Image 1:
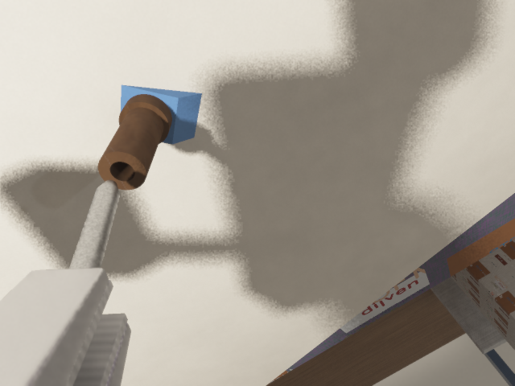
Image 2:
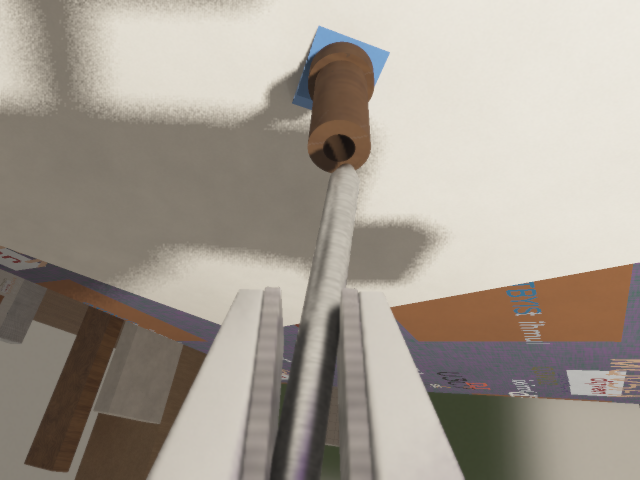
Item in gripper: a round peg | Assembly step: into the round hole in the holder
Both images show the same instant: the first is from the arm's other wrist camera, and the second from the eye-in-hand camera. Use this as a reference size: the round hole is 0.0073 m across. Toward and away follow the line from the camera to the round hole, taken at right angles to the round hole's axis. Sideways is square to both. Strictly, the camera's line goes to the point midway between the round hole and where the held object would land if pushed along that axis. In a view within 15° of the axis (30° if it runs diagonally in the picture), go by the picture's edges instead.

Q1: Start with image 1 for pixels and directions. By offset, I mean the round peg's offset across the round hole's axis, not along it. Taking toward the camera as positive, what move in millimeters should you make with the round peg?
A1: -1 mm
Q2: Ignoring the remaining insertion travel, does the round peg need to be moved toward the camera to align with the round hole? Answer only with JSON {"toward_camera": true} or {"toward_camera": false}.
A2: {"toward_camera": false}
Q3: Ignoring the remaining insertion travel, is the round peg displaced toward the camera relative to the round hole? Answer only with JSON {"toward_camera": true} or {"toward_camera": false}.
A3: {"toward_camera": true}
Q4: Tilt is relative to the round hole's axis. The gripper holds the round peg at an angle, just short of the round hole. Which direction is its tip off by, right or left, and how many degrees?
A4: Left, 6 degrees
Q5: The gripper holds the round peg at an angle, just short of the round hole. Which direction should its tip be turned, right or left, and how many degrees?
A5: Right, 6 degrees
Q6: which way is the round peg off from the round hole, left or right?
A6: left
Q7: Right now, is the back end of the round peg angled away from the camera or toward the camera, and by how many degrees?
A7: Away from the camera, 3 degrees
